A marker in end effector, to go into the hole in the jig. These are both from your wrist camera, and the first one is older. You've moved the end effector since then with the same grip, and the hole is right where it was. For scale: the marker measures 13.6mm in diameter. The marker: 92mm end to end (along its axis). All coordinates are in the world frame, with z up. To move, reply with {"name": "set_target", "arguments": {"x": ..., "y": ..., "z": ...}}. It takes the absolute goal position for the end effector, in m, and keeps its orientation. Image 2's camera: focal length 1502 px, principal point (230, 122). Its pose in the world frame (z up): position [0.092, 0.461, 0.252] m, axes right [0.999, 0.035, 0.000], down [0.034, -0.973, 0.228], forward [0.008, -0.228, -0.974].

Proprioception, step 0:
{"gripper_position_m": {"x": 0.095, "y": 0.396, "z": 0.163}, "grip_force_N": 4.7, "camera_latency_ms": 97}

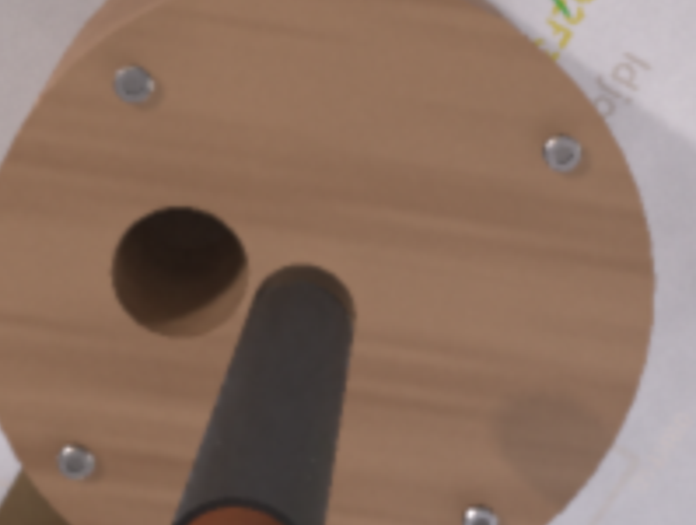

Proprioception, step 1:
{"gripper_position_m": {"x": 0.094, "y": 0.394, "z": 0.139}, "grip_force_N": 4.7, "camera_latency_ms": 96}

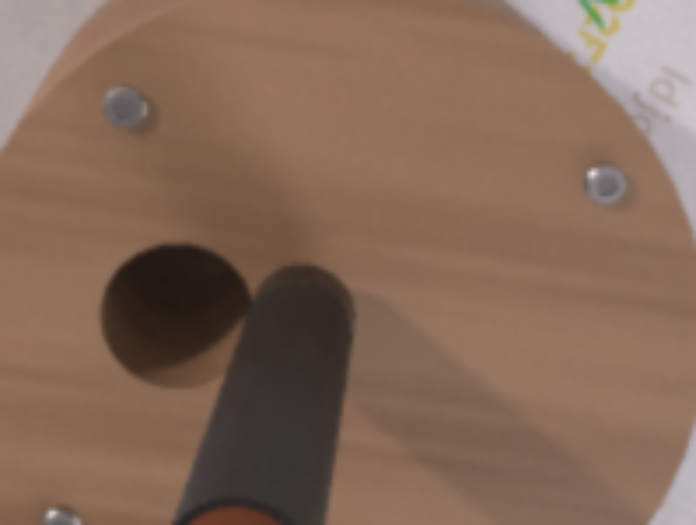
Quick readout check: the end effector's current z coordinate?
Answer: 0.139 m
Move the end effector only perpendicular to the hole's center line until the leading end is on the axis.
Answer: {"name": "set_target", "arguments": {"x": 0.078, "y": 0.391, "z": 0.139}}
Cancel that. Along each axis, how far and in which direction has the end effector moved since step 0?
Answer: {"x": -0.001, "y": -0.002, "z": -0.024}
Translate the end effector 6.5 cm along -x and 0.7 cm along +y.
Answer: {"name": "set_target", "arguments": {"x": 0.029, "y": 0.401, "z": 0.139}}
